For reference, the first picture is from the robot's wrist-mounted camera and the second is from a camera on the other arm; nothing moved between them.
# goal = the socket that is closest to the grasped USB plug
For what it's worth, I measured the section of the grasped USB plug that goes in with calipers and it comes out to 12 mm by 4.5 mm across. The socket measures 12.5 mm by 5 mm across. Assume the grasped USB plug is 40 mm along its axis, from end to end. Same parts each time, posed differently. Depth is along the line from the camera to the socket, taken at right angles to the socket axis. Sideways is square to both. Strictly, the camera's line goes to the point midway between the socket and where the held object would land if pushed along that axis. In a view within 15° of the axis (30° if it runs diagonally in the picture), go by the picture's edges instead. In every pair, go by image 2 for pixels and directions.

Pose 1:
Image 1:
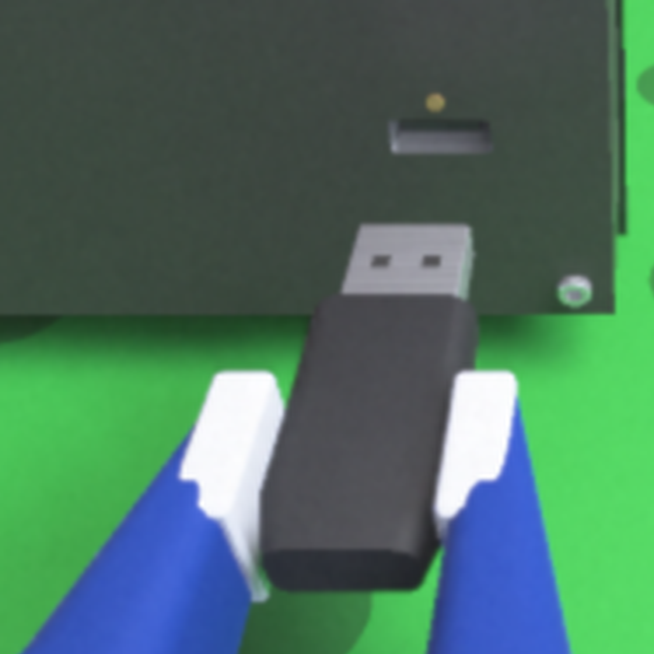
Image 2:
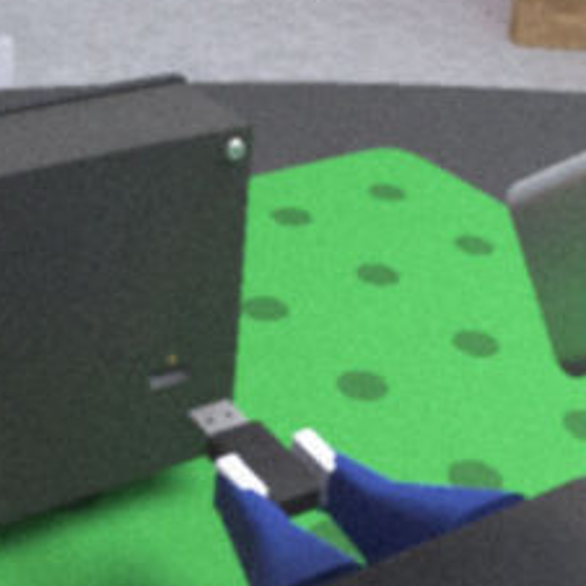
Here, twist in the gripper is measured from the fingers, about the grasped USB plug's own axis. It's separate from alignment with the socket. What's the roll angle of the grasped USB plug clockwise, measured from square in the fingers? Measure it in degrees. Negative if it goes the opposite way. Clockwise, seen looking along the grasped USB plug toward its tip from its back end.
0.0
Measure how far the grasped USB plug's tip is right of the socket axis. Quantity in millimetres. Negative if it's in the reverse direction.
0
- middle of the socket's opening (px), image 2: (171, 375)

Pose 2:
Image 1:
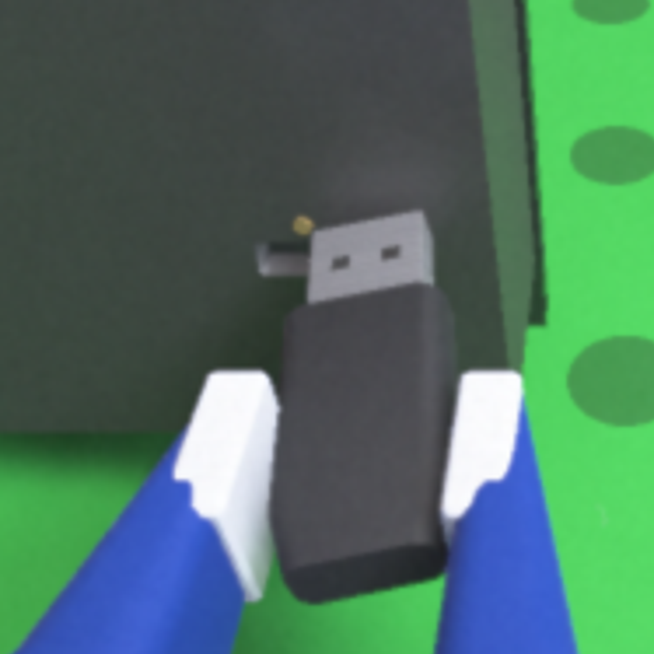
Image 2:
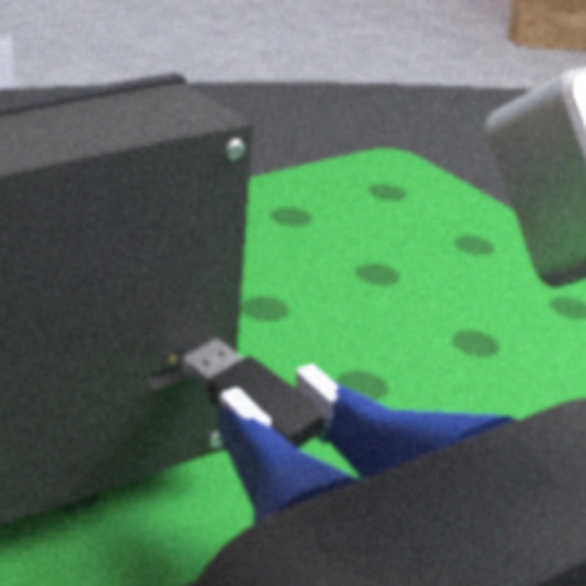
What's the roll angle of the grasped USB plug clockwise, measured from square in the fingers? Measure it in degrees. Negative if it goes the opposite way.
-6.7
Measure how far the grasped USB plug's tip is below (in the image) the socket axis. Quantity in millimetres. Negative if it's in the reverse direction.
-9
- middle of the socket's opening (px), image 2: (171, 375)

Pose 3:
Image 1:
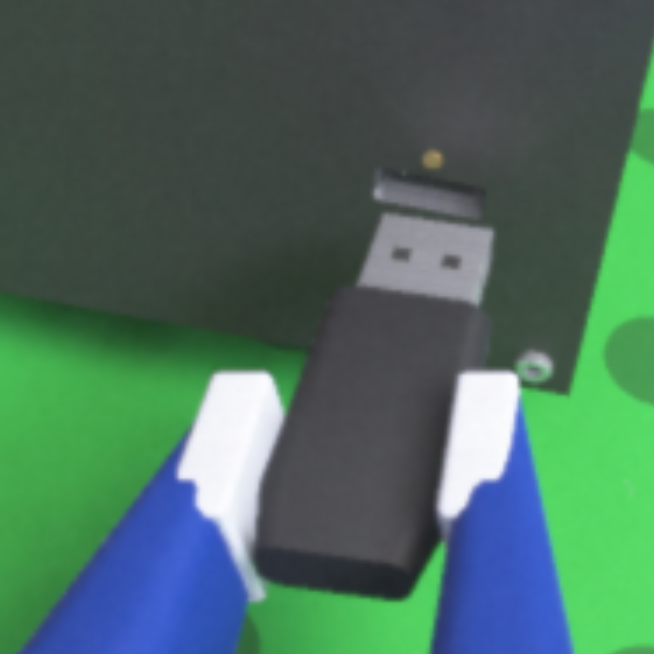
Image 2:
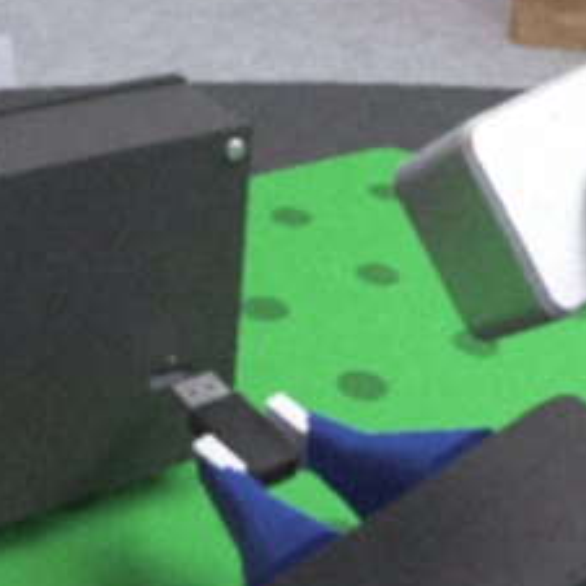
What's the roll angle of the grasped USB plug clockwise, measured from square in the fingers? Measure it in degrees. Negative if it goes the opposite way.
7.5
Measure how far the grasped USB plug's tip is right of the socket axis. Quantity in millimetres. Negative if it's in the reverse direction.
2
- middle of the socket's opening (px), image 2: (171, 375)
